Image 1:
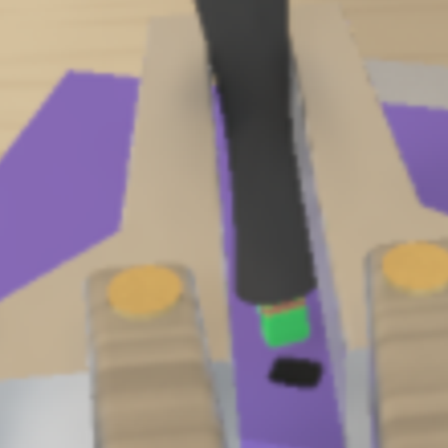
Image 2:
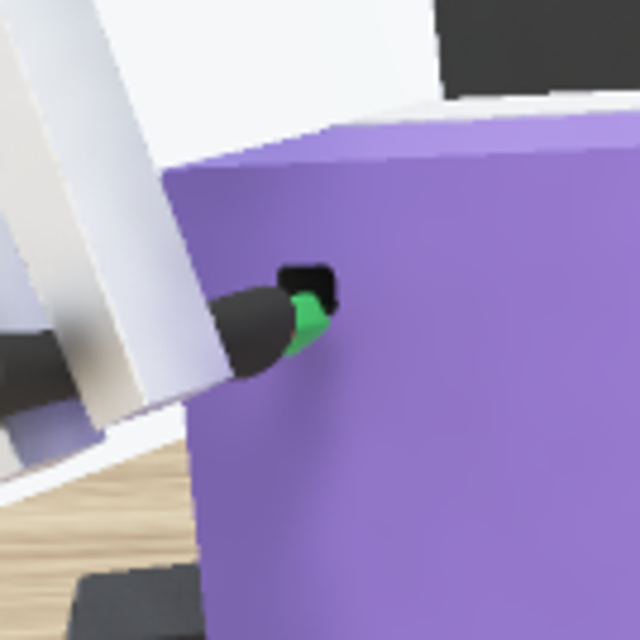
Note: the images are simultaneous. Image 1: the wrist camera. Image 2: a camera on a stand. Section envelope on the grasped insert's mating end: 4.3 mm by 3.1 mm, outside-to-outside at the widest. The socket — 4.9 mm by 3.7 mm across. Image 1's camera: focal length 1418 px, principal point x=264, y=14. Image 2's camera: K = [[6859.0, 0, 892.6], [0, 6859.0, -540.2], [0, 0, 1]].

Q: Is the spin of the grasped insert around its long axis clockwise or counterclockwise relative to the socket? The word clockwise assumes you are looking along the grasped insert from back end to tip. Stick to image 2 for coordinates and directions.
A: counterclockwise
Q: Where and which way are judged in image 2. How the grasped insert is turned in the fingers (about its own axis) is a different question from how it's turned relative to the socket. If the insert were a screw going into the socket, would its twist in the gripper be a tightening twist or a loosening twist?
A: It would be a loosening twist of 10 degrees.
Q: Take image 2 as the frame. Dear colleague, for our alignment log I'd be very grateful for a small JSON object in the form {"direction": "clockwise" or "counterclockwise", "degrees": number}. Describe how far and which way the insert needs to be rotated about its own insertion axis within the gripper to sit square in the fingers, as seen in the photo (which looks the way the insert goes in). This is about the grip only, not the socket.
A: {"direction": "clockwise", "degrees": 10}
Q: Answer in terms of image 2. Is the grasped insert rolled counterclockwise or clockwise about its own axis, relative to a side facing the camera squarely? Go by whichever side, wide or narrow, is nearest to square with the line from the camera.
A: counterclockwise
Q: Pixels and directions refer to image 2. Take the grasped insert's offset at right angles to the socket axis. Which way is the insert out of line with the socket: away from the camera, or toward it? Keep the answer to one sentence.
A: It is out of line toward the camera.
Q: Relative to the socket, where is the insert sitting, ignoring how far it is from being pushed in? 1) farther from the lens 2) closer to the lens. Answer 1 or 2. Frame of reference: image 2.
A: 2
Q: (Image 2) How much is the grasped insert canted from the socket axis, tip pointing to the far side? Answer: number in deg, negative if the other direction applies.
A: 2
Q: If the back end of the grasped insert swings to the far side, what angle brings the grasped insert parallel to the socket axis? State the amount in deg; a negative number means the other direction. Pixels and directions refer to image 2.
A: 2
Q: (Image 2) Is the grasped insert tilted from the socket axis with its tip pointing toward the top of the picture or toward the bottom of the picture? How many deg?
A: down, 3°
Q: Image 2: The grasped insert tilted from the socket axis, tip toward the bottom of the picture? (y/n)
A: yes
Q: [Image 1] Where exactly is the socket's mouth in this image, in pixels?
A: x=296, y=372
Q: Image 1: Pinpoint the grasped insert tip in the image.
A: x=285, y=332
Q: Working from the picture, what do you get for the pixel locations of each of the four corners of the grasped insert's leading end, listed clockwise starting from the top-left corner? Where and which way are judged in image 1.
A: x=260, y=327, x=302, y=316, x=311, y=338, x=268, y=349
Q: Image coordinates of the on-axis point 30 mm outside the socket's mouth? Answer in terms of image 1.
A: x=277, y=114
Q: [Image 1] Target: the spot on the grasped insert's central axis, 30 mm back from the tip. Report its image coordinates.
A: x=253, y=82
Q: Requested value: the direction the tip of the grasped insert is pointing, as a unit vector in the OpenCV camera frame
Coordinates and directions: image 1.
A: [0.10, 0.84, 0.54]
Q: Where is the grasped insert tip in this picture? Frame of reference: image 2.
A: x=302, y=323
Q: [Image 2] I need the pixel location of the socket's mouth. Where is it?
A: x=307, y=291
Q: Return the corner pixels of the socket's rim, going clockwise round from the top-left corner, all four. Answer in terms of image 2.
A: x=276, y=267, x=332, y=265, x=337, y=315, x=281, y=317
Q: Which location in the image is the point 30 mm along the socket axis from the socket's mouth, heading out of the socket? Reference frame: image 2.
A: x=64, y=359
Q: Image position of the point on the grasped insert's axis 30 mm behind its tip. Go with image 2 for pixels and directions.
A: x=61, y=365
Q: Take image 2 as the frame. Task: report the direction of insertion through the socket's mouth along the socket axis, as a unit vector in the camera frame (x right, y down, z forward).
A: [0.48, -0.05, 0.88]
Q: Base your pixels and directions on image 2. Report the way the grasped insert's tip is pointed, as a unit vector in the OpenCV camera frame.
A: [0.47, 0.02, 0.88]
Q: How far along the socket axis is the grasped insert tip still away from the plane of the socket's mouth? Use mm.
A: 3.1 mm
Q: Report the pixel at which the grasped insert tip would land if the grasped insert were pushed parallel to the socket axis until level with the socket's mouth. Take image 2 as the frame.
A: x=325, y=317
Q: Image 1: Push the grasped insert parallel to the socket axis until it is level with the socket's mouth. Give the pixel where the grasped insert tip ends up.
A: x=287, y=356
